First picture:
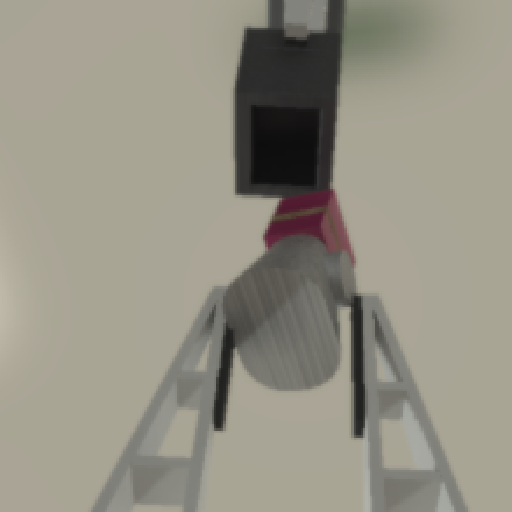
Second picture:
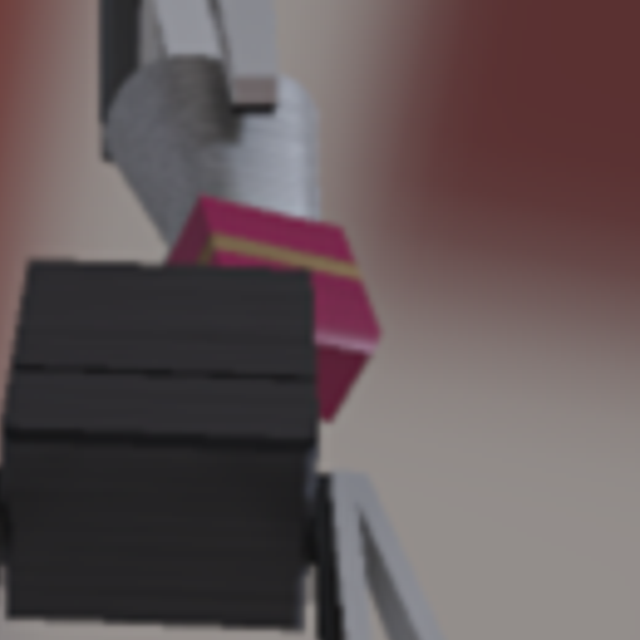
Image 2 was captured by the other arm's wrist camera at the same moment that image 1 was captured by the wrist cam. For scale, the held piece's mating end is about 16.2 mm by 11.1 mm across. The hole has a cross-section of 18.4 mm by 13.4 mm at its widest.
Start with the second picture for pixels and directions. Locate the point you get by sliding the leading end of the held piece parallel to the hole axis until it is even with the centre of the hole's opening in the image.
[290, 432]
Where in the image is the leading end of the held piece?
[289, 376]
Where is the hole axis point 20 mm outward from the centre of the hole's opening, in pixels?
[174, 242]
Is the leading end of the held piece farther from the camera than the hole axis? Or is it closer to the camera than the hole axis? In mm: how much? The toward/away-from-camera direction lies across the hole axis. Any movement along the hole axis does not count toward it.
farther, 8.4 mm
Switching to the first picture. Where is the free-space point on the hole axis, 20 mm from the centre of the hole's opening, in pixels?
[278, 209]
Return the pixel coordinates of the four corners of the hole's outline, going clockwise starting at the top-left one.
[251, 106], [320, 110], [315, 188], [250, 184]
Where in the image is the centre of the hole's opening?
[284, 148]
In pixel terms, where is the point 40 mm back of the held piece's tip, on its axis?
[282, 329]
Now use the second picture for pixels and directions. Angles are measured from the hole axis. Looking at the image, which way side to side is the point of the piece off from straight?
Right
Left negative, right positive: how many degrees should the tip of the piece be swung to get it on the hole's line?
-12°
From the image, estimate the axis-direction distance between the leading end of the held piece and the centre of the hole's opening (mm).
9.2 mm
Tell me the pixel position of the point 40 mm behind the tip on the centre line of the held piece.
[212, 132]
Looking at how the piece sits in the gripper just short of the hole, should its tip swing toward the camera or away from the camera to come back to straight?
Its tip should swing 8° toward the camera.
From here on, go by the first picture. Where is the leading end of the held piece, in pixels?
[320, 225]
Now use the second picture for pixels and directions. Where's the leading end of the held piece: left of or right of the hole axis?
right
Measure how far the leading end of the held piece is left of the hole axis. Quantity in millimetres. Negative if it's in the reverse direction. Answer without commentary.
-11.4
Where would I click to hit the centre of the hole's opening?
[167, 355]
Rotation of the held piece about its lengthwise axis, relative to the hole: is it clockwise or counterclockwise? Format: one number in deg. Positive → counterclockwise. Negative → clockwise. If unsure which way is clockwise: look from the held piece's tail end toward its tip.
+20
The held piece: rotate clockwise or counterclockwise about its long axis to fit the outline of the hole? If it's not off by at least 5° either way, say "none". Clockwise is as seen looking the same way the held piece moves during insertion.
clockwise
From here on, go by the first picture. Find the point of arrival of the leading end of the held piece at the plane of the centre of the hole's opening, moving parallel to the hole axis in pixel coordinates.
[321, 198]
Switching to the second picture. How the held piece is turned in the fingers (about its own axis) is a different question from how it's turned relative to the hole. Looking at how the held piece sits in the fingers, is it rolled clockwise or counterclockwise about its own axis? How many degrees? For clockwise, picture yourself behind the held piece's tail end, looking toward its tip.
counterclockwise, 19°
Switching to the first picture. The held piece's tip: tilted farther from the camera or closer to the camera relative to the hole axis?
farther
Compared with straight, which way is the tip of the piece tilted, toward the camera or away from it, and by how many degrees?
Away from the camera, 12°
